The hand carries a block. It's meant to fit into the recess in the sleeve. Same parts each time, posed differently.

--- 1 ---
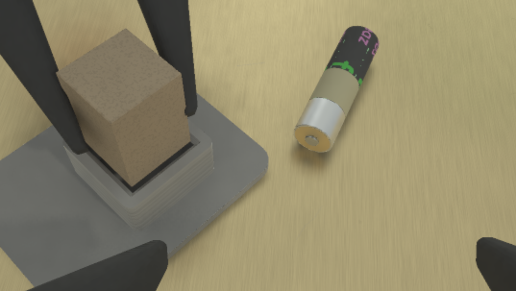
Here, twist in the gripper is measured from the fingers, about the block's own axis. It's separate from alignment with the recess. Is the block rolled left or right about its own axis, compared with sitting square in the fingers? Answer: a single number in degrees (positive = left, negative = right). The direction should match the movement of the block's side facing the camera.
-21
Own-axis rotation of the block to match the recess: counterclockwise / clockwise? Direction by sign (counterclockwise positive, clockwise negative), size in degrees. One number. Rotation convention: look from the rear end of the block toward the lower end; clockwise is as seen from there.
0
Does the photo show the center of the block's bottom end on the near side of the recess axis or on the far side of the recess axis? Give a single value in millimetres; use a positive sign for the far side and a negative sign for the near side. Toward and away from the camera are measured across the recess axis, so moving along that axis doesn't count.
0
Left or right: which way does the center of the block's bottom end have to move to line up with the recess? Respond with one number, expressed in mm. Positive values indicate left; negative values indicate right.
0
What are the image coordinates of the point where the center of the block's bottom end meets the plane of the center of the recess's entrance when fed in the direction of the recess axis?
(137, 141)

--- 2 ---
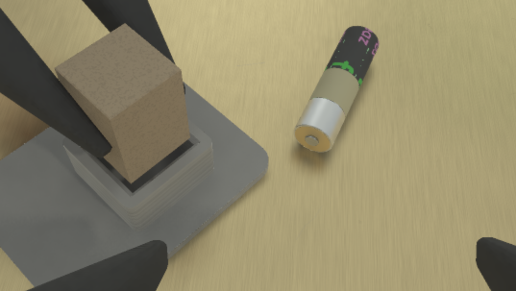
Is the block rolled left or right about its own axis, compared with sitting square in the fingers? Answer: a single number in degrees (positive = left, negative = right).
0
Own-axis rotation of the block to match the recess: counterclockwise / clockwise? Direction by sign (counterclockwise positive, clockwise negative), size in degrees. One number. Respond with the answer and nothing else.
0
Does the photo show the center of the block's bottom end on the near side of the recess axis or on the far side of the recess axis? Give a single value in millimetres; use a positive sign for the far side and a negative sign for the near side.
0
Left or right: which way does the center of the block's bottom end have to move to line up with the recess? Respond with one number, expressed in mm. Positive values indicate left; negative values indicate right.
0
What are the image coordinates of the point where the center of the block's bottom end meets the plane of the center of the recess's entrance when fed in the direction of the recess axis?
(137, 141)

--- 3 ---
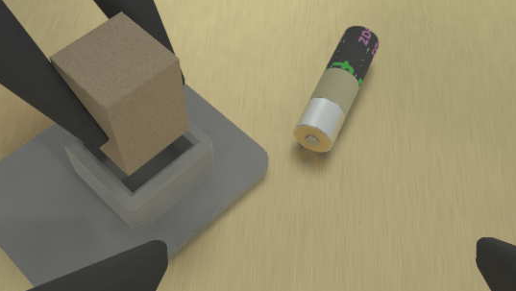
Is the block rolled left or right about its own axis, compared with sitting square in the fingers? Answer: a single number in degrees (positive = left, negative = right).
0
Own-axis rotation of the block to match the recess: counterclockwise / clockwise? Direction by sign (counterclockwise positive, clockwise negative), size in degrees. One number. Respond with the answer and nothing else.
0
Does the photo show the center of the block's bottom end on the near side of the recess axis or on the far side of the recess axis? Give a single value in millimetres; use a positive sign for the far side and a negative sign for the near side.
0
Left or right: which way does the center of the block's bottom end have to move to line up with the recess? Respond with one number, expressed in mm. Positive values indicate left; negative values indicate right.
0
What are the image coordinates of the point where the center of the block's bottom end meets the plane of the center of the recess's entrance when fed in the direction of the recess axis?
(137, 141)

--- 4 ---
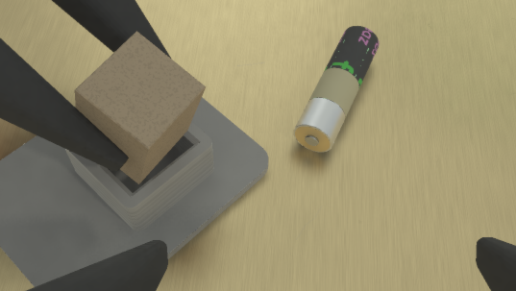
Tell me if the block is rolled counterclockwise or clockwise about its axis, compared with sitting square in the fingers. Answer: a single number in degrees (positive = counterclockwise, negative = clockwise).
0
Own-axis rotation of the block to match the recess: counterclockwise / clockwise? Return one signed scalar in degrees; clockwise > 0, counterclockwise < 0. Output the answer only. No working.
+10
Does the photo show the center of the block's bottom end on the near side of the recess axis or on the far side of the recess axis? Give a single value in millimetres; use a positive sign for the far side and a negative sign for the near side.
0
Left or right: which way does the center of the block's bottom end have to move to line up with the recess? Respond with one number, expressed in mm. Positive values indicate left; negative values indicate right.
0
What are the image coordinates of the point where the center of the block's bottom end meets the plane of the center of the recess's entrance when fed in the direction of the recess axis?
(136, 141)

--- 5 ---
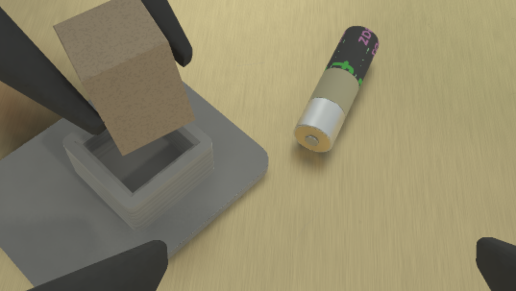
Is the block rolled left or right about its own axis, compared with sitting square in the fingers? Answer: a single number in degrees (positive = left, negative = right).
+17
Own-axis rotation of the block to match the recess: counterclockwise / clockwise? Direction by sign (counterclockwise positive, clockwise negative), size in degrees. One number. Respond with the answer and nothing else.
+17
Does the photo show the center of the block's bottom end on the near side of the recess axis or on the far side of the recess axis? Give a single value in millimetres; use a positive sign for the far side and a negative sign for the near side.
+3
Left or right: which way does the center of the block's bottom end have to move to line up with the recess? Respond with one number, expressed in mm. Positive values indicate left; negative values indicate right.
+5
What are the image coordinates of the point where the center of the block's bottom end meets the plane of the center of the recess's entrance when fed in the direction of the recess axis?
(149, 132)

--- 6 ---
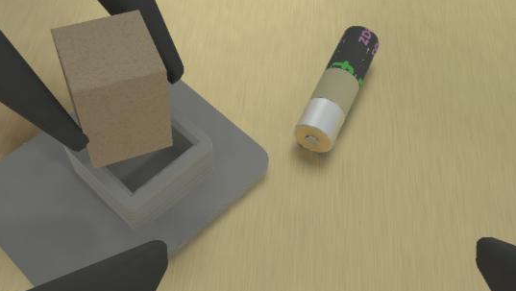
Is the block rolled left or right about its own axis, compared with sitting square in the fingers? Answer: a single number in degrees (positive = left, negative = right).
+22
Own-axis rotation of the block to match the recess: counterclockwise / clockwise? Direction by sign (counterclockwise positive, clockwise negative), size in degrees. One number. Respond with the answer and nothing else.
+22
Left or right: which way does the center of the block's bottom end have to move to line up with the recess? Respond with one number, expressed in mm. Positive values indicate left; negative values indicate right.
-4
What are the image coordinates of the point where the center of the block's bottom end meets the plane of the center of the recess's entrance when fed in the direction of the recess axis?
(127, 143)

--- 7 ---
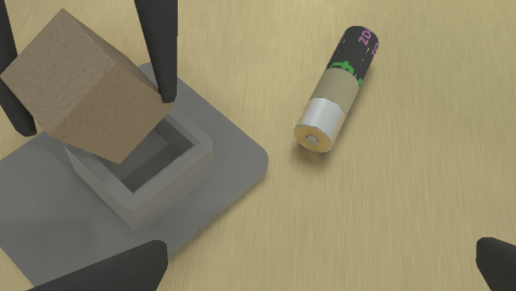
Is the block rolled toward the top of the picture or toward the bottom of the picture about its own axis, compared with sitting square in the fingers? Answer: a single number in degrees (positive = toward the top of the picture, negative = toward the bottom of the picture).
+25
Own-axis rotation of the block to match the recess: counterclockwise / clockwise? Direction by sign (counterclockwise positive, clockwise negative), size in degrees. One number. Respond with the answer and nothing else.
+4
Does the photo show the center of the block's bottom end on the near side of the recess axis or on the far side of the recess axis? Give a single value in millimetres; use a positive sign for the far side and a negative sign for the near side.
+3
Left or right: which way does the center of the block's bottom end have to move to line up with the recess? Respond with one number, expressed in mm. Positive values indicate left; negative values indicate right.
-2
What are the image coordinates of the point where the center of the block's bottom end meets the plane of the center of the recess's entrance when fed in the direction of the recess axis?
(131, 136)

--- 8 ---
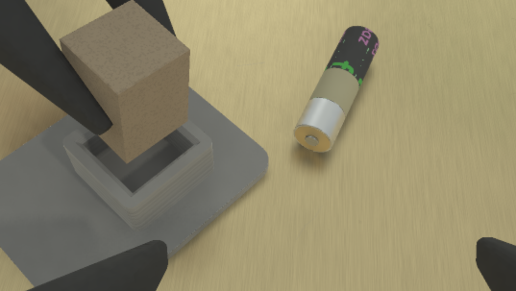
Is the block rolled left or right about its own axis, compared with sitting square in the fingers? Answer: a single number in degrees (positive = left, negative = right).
0
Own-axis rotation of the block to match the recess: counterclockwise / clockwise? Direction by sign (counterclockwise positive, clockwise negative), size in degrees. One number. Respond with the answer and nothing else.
0
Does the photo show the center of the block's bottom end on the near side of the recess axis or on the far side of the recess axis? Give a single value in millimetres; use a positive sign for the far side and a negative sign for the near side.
+4
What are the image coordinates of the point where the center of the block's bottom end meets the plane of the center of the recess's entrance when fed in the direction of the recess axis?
(136, 133)
